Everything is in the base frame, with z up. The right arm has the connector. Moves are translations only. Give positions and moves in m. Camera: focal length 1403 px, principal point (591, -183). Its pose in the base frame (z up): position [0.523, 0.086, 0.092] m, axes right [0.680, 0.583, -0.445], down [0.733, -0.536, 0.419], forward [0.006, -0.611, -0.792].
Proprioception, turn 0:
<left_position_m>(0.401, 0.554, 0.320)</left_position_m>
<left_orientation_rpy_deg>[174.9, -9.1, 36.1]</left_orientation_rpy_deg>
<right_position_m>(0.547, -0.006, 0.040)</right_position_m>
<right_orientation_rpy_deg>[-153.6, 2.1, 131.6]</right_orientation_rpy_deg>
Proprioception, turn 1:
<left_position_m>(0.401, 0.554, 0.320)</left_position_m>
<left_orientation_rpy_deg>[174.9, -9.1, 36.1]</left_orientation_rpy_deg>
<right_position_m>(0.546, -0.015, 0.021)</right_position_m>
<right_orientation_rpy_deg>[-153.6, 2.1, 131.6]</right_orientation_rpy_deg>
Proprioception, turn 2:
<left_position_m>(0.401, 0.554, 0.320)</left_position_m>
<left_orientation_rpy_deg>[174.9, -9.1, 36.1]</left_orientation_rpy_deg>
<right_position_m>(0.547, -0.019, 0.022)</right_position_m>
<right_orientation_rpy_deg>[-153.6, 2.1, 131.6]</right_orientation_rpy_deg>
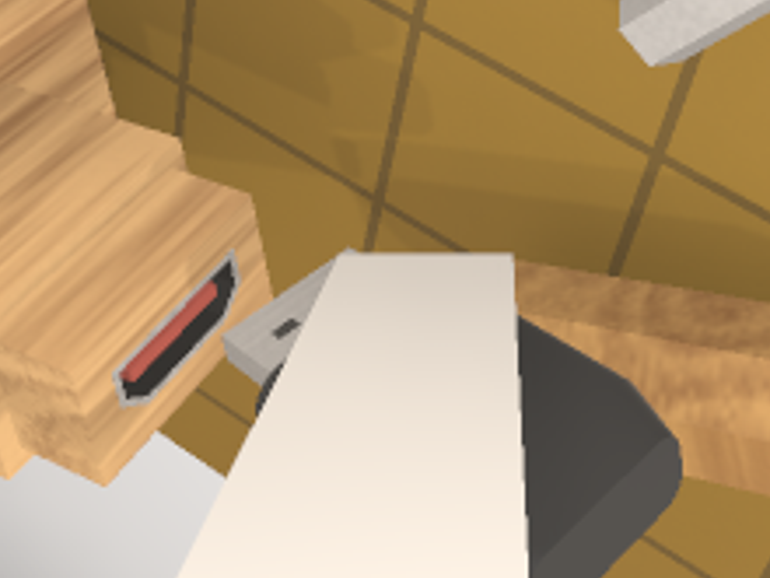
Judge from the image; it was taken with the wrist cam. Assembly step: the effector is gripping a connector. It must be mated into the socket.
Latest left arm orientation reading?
[174.9, -9.1, 36.1]

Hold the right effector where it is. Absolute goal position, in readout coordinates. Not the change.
(0.547, -0.019, 0.022)

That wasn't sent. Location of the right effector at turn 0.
(0.547, -0.006, 0.040)

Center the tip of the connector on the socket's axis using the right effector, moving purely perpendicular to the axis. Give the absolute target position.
(0.548, -0.020, 0.027)
